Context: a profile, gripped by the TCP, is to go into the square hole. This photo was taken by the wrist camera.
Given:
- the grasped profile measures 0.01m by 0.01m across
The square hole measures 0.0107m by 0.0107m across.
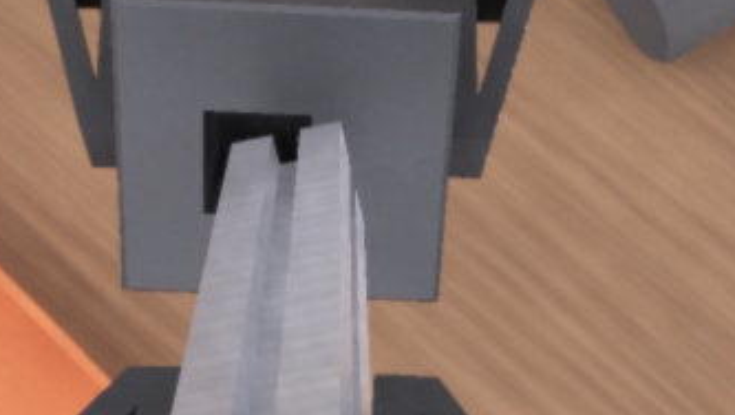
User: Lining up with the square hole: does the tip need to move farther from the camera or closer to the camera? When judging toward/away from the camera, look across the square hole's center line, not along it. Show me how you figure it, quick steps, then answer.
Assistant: Tip at (298, 184), square hole at (257, 165)
Gap along the axis ≈ 10.6 mm
Pushed straight in, it lands at (301, 147)
Its miss has a component of 24.1 px closer to the camera
Scale that way ≈ 9.7 px/mm
Offset = 24.1 / 9.7 = 2.5 mm
So: Farther
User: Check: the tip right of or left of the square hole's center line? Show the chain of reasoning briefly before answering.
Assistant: Tip at (298, 184), square hole at (257, 165)
Gap along the axis ≈ 10.6 mm
Pushed straight in, it lands at (301, 147)
Its miss has a component of 42.2 px right
Scale that way ≈ 10.17 px/mm
Offset = 42.2 / 10.17 = 4.1 mm
So: Right
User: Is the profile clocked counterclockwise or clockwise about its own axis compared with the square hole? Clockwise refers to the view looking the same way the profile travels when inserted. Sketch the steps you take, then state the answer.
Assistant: Across its tip, its midline runs from (245, 195) to (352, 173)
Matched to the square hole, that would run from (244, 182) to (353, 186)
So it's rolled about 15° counterclockwise
So: Counterclockwise
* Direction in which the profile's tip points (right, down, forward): [-0.03, -0.48, 0.88]
